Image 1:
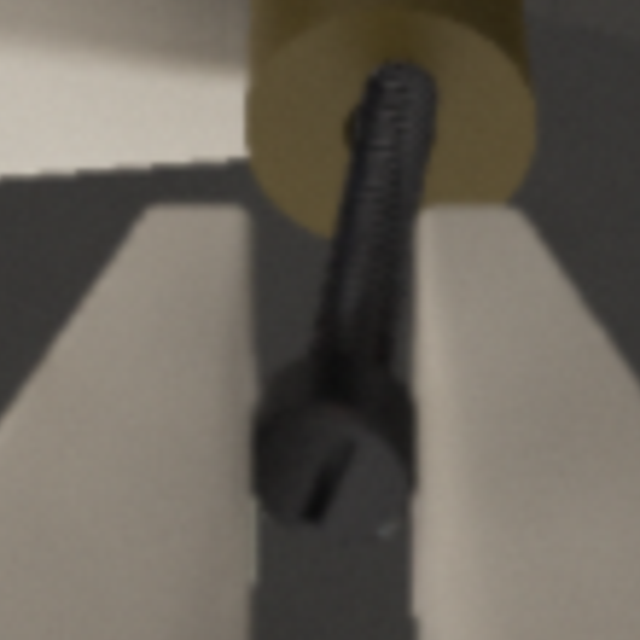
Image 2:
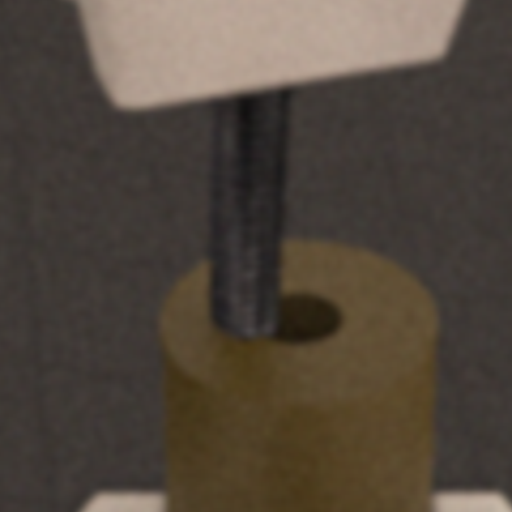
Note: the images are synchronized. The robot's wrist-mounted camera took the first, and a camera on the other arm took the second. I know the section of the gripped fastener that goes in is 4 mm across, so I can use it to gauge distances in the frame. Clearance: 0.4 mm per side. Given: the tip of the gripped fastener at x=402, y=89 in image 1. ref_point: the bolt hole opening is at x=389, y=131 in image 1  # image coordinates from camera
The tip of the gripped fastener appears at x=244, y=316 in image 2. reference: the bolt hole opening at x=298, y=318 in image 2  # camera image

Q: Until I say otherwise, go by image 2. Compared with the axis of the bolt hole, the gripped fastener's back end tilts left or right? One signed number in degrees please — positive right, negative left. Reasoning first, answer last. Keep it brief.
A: Tip at x=244, y=316
10 mm back along its center line: x=249, y=174
If it were straight, that would be at x=241, y=160
The difference has a component of 8.2 px right
At about 19.1 px/mm, that's 8.2 / 19.1 = 0.4 mm
Its back end leans asin(0.4 / 10) = 2° that way, so its tip points left
=> +2

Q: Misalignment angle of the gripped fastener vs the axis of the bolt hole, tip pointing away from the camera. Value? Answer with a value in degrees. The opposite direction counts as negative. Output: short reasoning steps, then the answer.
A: Tip at x=244, y=316
10 mm back along its center line: x=249, y=174
If it were straight, that would be at x=241, y=160
The difference has a component of 12.7 px towards the camera
At about 10.04 px/mm, that's 12.7 / 10.04 = 1.3 mm
Its back end leans asin(1.3 / 10) = 7° that way, so its tip points away from the camera
=> +7
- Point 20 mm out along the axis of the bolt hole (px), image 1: x=397, y=402
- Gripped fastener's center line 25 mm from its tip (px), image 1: x=337, y=433
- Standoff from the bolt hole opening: 0.4 mm
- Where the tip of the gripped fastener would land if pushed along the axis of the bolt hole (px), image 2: x=244, y=322
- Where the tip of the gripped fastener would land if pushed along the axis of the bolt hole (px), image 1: x=401, y=84
